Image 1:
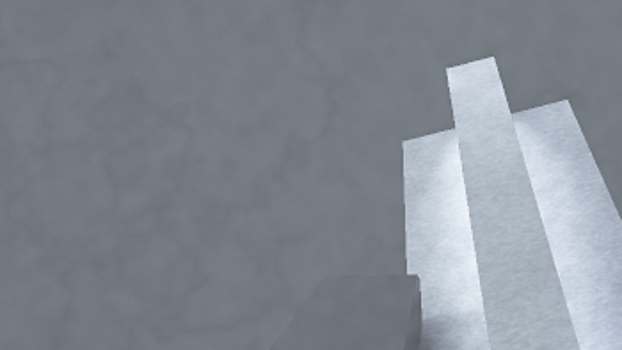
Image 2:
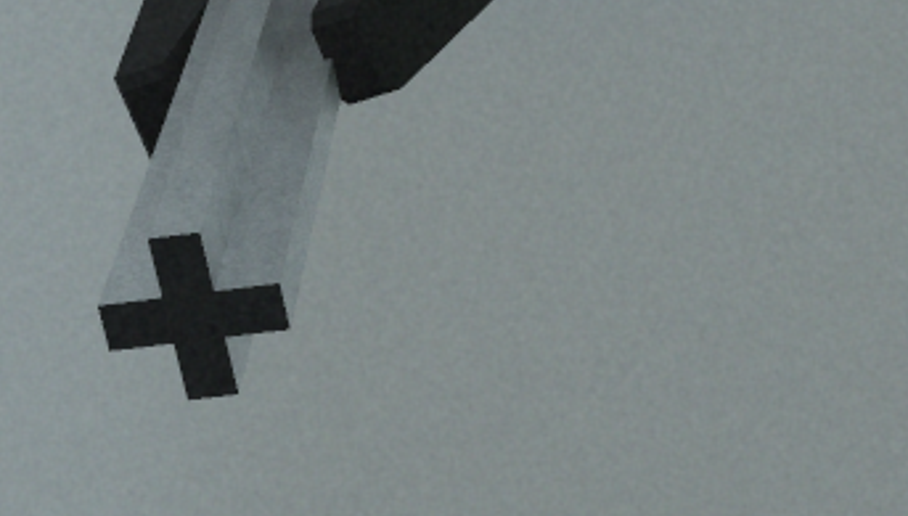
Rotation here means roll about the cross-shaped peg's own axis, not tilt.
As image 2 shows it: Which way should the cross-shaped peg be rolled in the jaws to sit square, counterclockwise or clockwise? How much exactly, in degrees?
13° counterclockwise
